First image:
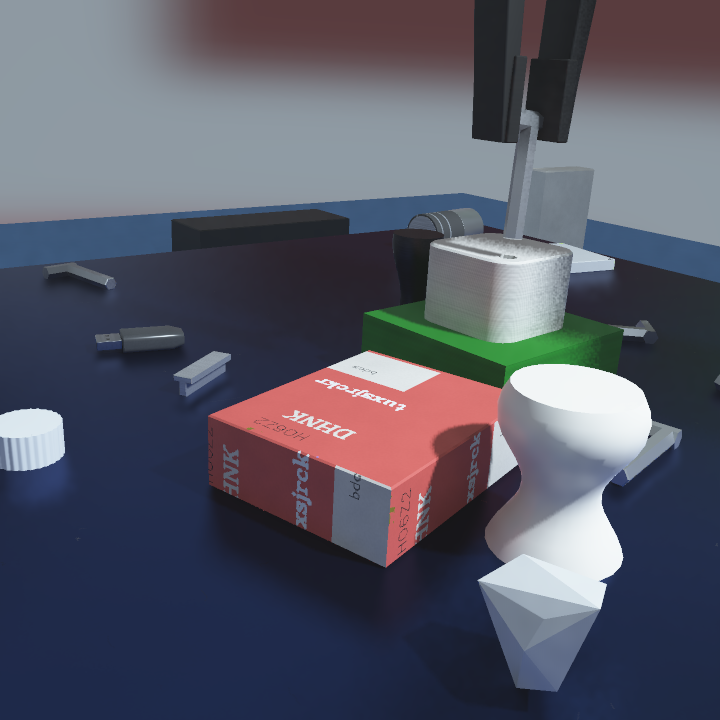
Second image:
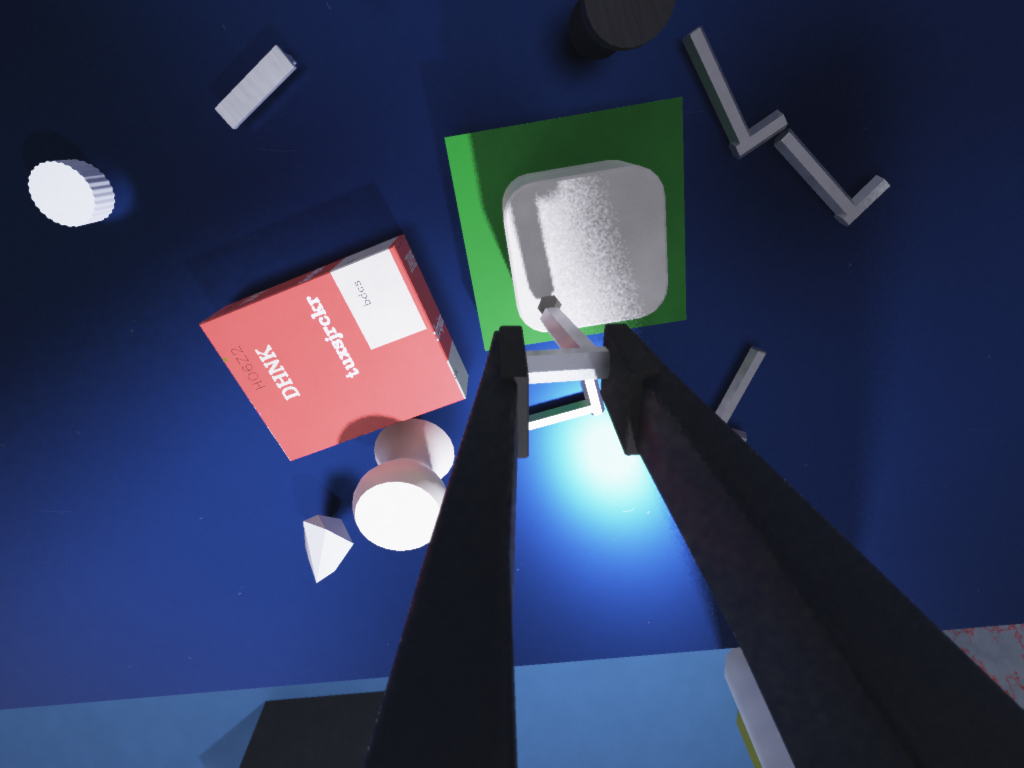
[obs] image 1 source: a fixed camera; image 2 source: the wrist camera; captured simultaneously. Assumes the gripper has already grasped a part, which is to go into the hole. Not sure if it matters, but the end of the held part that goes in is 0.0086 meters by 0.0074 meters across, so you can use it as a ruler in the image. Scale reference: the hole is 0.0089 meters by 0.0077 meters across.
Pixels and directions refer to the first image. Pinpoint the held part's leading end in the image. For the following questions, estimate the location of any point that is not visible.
(512, 239)

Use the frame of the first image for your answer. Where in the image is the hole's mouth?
(507, 256)

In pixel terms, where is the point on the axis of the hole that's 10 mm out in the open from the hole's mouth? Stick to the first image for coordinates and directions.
(510, 234)

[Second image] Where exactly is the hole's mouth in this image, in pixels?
(549, 306)

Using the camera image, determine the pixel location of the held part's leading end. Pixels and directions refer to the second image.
(551, 317)

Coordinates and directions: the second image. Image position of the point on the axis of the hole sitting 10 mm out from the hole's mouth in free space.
(552, 315)

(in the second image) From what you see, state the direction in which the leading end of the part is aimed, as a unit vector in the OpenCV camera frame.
[-0.14, -0.35, 0.92]

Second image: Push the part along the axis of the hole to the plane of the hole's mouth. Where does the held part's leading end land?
(549, 310)

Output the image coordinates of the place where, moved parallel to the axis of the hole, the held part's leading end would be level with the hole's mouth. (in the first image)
(510, 257)

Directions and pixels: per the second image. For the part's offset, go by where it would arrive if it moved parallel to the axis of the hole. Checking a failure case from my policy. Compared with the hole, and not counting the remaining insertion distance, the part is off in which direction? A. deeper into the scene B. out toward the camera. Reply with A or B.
A

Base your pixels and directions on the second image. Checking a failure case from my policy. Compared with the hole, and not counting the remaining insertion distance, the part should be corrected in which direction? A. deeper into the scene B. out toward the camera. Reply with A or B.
B

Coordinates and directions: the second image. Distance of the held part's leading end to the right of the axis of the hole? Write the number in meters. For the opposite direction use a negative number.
-0.0005

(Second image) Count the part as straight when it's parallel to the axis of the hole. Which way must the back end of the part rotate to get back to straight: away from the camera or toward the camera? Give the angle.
Away from the camera, 2°

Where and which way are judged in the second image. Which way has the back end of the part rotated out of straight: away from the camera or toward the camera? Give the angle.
Toward the camera, 2°

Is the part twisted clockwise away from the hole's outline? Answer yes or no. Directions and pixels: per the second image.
Yes

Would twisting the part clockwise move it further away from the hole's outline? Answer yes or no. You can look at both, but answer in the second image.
Yes
